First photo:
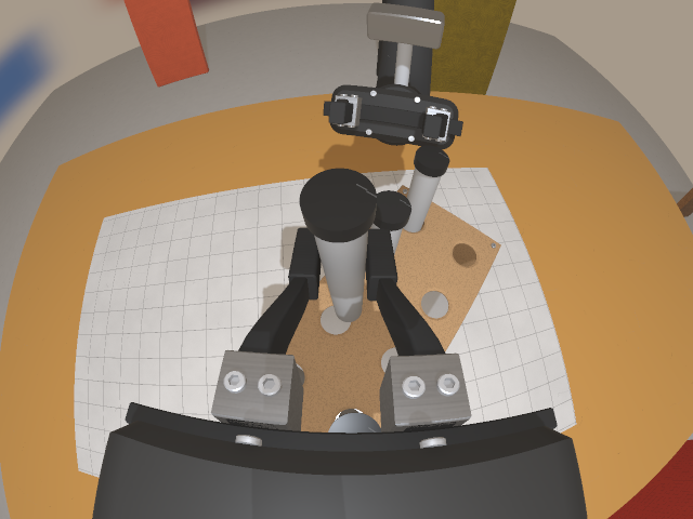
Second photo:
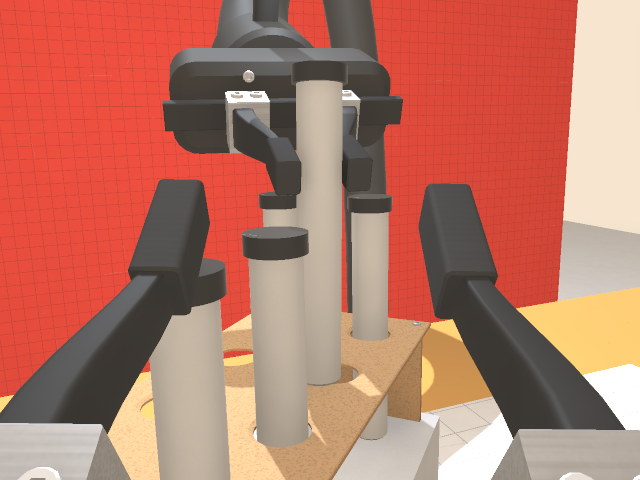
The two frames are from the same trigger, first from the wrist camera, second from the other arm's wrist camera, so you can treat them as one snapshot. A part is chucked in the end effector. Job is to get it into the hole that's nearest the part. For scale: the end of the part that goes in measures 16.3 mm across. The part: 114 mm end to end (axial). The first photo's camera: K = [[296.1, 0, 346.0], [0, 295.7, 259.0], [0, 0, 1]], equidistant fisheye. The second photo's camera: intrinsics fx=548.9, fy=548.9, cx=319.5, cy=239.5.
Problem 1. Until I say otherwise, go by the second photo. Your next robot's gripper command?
Tilt the part's top 4° towards the camera, pivoting on its leading end. Move the part 6.0 mm right and 7.5 mm away from the camera. Then guide it straight in.
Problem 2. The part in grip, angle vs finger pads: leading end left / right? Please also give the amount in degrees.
Left, 3°
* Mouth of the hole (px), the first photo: [335, 319]
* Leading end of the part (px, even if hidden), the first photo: [348, 309]
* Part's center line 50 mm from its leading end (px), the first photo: [345, 282]
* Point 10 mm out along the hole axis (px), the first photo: [335, 314]
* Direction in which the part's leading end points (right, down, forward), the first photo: [0.03, 0.40, 0.91]
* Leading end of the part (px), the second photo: [319, 378]
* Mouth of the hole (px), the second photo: [334, 371]
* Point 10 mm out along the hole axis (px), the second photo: [334, 346]
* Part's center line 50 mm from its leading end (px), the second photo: [319, 246]
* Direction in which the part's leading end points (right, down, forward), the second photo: [0.00, 0.99, 0.13]
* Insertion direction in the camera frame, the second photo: [0.02, 0.98, 0.20]
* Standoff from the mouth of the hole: 0.6 mm
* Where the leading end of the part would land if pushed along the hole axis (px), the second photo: [319, 379]
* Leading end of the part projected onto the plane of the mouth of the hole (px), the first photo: [348, 309]
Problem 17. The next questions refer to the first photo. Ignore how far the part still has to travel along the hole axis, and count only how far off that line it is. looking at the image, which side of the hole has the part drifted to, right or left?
right
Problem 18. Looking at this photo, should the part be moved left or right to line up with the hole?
It should be moved left.
